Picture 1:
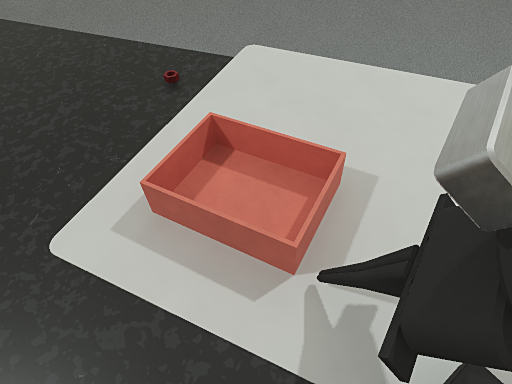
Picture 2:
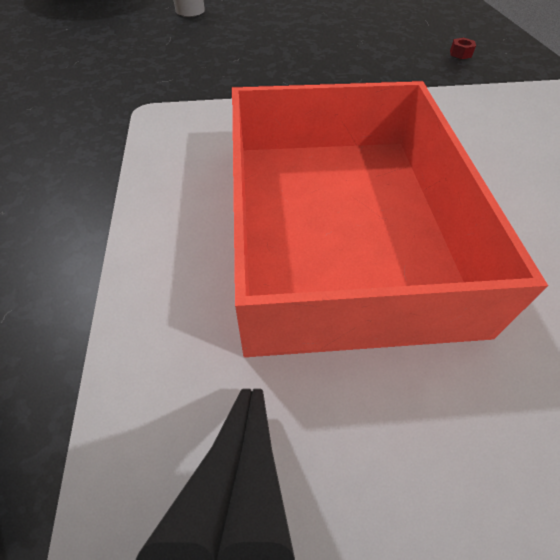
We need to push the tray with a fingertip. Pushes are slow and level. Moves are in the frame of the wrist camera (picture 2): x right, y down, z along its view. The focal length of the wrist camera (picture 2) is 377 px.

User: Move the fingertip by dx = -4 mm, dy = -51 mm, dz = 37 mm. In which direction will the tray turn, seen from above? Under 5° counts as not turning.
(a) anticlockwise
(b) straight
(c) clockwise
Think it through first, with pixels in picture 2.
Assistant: The push goes from (252, 393) to (249, 270).
In picture 2, it goes mostly up.
The center of mass is at (345, 207). Projected to the push's height, it's at (343, 214).
The push's line passes left of the center of mass.
Pushing up, left of the center of mass, turns it clockwise.
Answer: c

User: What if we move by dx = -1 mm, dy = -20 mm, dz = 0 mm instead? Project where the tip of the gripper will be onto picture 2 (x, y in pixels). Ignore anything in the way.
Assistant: (250, 343)

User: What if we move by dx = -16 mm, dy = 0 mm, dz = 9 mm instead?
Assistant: (217, 387)
